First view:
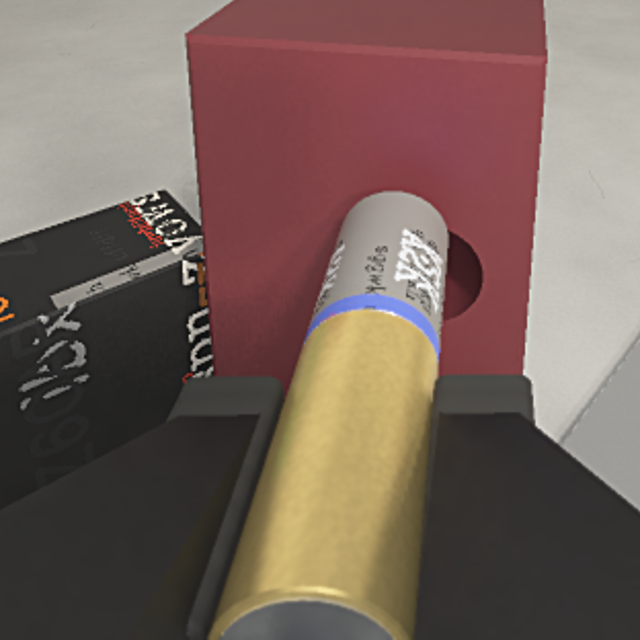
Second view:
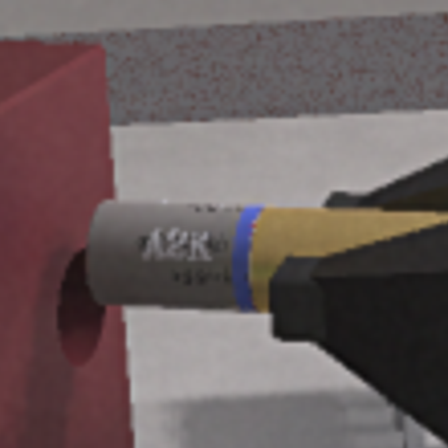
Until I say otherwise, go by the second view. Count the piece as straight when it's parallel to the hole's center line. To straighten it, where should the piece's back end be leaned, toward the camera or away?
It should be leaned toward the camera.
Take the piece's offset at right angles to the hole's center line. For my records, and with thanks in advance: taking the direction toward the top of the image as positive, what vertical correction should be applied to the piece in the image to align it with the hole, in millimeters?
-7.8 mm
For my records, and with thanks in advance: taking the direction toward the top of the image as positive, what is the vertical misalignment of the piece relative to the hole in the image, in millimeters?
+7.8 mm
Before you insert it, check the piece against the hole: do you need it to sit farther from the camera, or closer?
Farther
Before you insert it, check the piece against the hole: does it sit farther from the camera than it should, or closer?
Closer
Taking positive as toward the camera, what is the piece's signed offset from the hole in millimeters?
+6.8 mm
